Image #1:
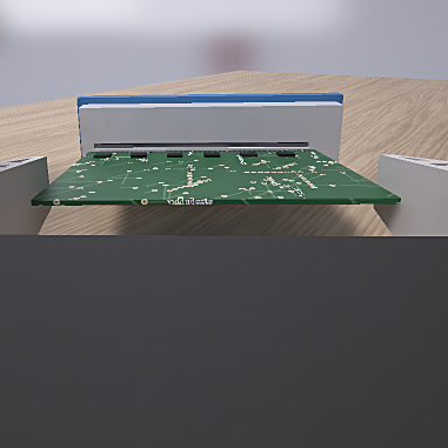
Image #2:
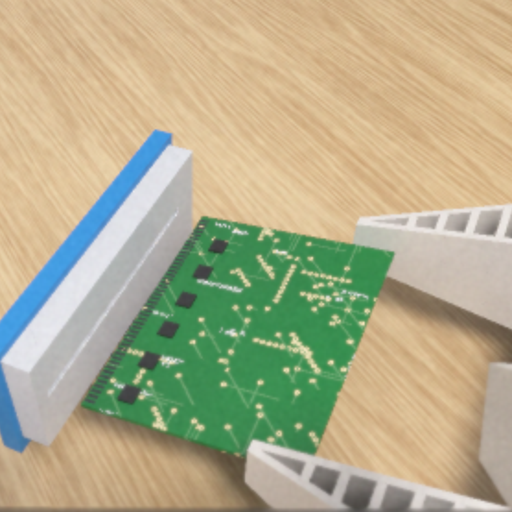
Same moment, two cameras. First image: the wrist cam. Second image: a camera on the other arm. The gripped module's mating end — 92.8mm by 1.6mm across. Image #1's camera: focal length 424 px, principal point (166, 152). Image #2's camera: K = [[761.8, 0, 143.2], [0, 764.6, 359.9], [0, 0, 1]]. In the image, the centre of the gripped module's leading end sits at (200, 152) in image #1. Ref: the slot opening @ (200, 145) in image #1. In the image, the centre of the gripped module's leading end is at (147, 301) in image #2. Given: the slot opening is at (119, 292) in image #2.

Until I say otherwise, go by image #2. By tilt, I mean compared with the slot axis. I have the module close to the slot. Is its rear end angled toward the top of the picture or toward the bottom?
Top
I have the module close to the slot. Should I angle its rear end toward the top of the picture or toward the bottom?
Bottom
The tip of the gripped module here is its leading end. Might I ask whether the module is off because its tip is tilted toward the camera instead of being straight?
No
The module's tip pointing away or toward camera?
away
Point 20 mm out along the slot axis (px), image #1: (201, 158)
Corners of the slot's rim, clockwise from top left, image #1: (99, 143), (304, 142), (304, 146), (99, 148)
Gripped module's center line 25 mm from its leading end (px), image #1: (204, 164)
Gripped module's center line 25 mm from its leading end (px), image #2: (217, 318)
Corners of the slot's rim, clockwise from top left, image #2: (175, 210), (175, 215), (52, 390), (51, 386)
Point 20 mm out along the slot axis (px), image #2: (173, 309)
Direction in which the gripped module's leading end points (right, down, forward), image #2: [-0.89, -0.25, 0.38]
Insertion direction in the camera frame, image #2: [-0.89, -0.32, 0.32]
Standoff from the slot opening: 10.5 mm
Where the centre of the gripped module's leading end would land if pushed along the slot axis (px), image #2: (119, 292)
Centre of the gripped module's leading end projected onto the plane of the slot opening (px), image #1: (200, 145)
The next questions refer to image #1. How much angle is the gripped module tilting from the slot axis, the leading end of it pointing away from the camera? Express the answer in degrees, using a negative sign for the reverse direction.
5
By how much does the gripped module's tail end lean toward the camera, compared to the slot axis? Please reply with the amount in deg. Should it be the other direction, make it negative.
5
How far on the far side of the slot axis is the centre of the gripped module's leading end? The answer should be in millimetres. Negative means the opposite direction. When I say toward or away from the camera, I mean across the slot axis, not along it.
0.1
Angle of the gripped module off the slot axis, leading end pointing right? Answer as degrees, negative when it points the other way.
-1
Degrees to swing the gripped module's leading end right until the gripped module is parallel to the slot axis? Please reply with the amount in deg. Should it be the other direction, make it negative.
1
